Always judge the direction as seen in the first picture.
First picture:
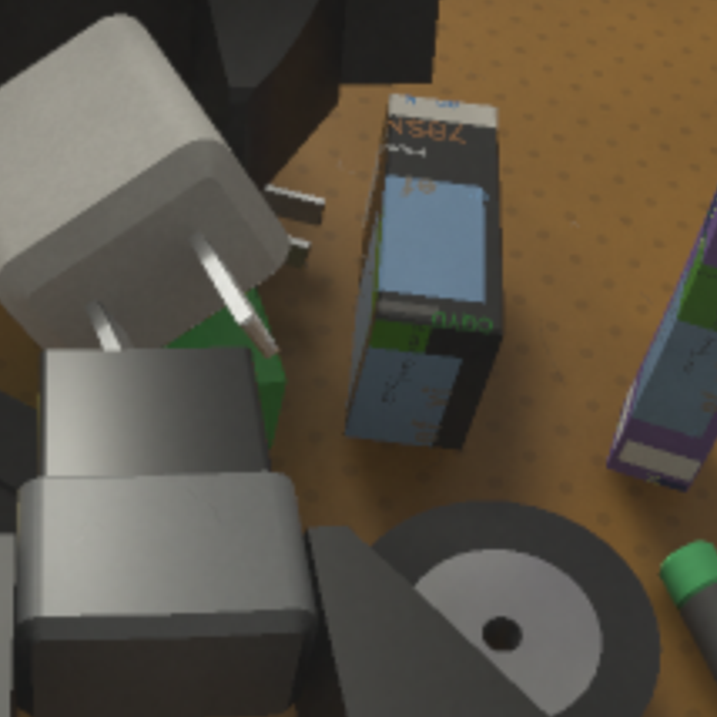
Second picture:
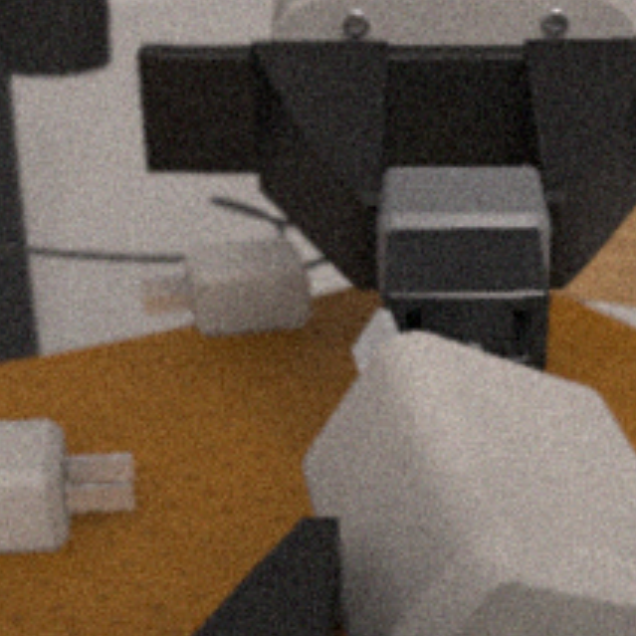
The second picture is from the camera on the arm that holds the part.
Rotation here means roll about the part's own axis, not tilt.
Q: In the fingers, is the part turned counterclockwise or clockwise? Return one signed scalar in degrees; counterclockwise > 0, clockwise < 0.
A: 32

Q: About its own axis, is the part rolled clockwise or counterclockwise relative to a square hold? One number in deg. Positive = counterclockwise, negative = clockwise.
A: 32
